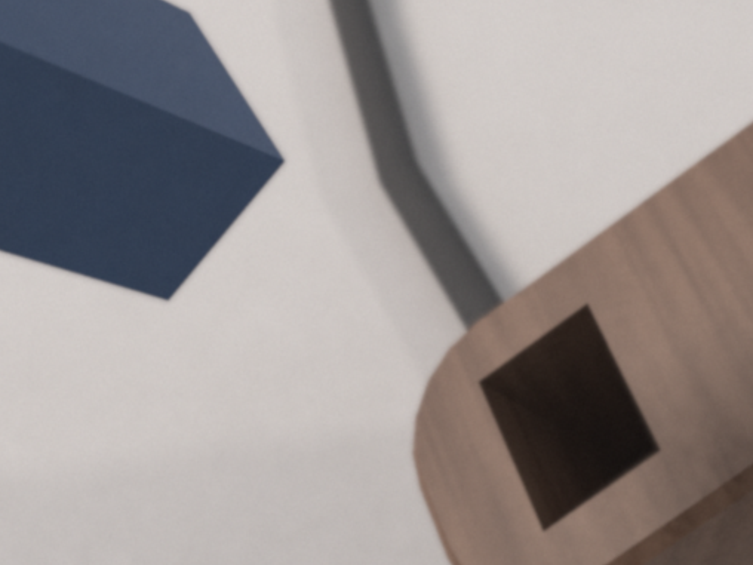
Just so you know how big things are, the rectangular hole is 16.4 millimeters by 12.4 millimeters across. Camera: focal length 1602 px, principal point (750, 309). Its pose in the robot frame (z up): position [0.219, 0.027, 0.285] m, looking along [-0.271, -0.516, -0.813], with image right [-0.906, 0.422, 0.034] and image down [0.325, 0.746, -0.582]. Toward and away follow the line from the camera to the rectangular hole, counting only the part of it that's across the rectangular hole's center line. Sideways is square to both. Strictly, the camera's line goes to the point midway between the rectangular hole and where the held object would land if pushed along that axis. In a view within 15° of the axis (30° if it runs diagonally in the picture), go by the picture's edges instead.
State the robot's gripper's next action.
Swing the held rectangular piece's back end 8.0° toward the top of the picture, pivoting on its tip. Twist it 8.3° clockwise, as seen from its back end. Shift the held rectangular piece 2 mm toward the bottom of the picture and 4 mm to the near side. Then slide it straight in.
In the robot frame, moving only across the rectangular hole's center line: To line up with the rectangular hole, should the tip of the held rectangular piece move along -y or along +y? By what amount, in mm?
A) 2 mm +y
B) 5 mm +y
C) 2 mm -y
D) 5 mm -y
B
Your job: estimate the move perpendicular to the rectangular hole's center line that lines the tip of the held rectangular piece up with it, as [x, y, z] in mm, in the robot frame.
[0.0, 4.7, 0.0]
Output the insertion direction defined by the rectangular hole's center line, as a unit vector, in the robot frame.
[-0.49, 0.00, -0.87]
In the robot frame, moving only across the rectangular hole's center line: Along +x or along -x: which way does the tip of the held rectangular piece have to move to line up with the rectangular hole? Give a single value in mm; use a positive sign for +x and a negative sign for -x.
0
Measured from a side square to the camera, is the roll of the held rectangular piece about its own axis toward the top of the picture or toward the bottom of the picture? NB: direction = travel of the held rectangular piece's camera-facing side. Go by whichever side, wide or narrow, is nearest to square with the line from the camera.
down
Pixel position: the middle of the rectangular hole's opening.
(565, 414)
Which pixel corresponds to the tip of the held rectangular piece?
(179, 152)
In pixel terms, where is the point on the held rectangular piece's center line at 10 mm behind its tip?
(43, 99)
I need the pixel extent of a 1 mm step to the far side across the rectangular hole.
9.4
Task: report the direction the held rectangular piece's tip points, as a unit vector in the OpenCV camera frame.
[0.50, 0.23, 0.83]
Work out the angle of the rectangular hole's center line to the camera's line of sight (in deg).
36.0°
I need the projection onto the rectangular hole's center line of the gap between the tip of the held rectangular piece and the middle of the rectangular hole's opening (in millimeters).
45 mm
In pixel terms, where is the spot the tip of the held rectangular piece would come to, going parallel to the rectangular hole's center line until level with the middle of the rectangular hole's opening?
(546, 372)
